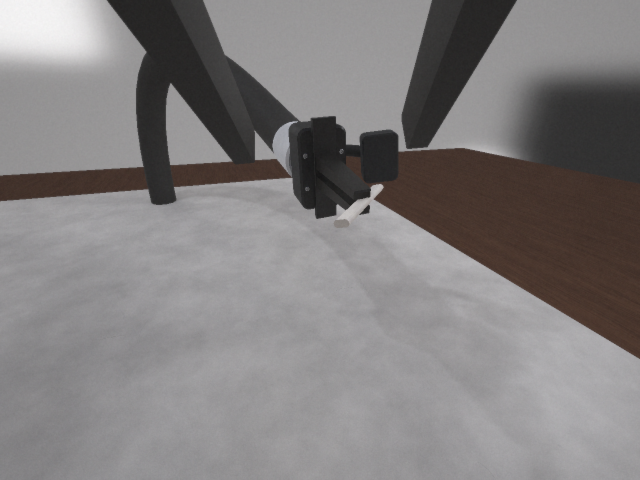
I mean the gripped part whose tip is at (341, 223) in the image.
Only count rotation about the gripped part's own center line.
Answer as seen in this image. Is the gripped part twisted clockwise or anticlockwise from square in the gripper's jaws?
Anticlockwise

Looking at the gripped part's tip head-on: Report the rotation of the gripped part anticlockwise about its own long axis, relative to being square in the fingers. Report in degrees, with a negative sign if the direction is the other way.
16

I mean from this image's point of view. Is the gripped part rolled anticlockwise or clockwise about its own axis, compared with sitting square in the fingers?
Anticlockwise

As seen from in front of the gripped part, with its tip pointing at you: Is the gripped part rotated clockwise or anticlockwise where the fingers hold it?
Anticlockwise
